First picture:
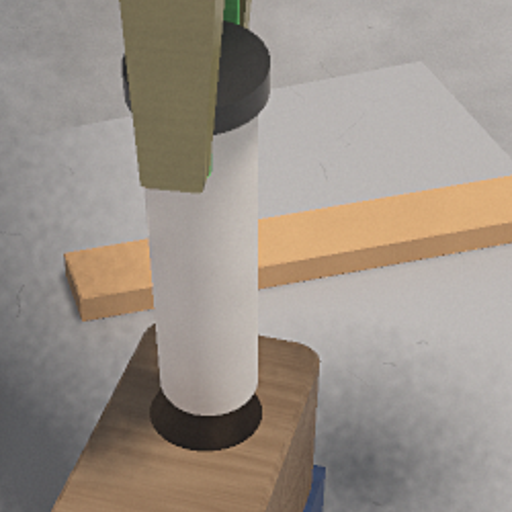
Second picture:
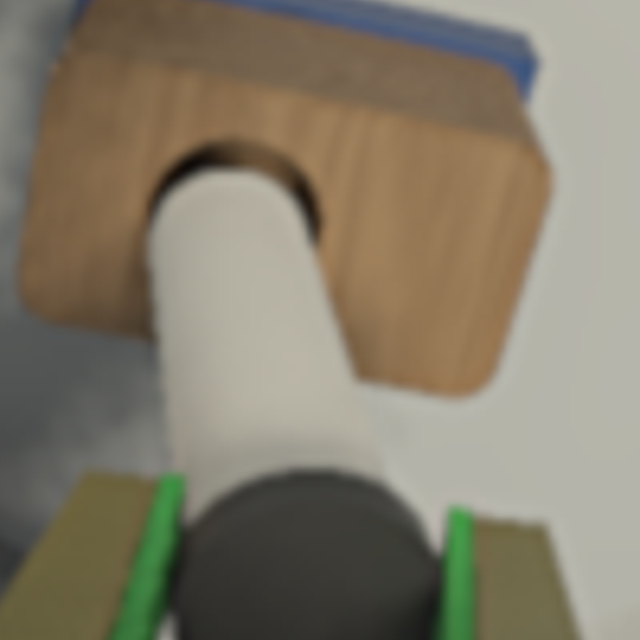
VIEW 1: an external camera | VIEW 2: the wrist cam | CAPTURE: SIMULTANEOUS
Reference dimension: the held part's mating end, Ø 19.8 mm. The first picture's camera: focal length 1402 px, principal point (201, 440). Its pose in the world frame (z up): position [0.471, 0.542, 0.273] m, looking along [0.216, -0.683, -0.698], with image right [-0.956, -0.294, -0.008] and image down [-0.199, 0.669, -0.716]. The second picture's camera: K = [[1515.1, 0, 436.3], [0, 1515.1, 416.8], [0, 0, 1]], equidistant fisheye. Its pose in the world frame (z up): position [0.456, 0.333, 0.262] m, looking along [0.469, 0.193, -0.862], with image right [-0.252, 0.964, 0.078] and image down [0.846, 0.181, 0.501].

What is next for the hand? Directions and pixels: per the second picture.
Tilt the held part's tail end 7.6° to the left, pivoting on its tip. Then slide it straight in.
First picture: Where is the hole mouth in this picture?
(206, 411)
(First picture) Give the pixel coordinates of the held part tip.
(209, 381)
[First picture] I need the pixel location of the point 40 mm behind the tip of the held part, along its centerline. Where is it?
(203, 236)
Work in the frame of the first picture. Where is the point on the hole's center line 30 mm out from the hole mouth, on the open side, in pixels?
(205, 297)
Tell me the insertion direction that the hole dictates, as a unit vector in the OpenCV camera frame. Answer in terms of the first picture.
[0.01, 0.72, 0.70]
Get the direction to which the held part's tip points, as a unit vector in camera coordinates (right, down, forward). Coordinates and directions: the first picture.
[0.03, 0.62, 0.78]
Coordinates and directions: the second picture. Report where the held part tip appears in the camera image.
(226, 240)
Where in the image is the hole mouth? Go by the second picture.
(234, 221)
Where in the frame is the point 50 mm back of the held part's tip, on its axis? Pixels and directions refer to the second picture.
(271, 446)
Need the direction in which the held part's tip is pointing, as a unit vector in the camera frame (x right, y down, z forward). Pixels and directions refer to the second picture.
[-0.21, -0.51, 0.84]
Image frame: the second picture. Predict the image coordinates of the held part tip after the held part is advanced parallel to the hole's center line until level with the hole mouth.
(229, 216)
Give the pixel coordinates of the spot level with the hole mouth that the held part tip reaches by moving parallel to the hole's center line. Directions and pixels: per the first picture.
(209, 409)
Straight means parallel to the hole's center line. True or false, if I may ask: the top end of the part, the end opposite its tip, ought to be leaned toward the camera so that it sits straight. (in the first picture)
False
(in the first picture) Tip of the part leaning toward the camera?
No
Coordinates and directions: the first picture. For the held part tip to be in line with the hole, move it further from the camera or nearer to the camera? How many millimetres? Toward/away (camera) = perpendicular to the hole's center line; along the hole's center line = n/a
Nearer, 1 mm
